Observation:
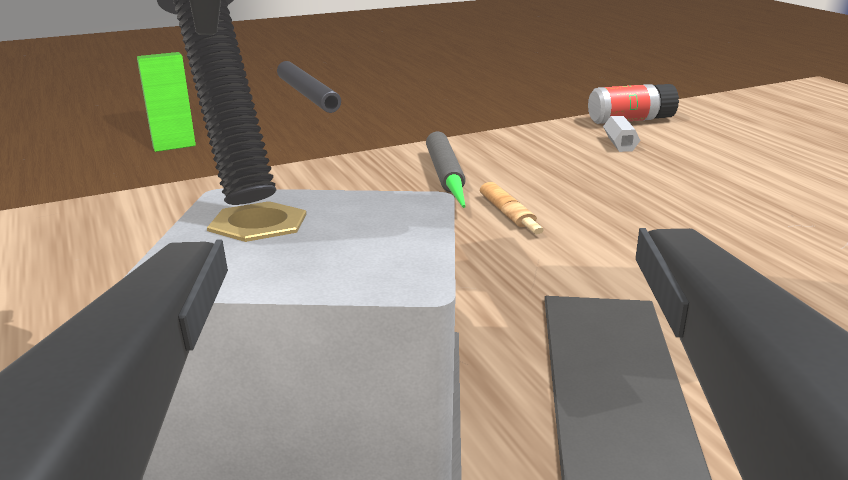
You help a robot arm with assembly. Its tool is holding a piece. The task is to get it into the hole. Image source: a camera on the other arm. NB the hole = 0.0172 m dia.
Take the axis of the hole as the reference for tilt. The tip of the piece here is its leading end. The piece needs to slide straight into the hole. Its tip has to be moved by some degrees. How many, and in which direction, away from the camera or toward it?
33 degrees, away from the camera.
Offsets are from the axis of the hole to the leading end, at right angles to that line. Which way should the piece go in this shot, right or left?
It should go right.
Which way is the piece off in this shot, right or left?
It's off to the left.
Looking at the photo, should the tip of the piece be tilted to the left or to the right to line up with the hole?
To the left.
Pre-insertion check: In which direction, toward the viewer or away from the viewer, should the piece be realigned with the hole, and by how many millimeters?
Toward the viewer, 4 mm
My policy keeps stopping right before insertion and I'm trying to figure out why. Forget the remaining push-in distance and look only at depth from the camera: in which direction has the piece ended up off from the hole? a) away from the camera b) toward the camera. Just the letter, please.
a
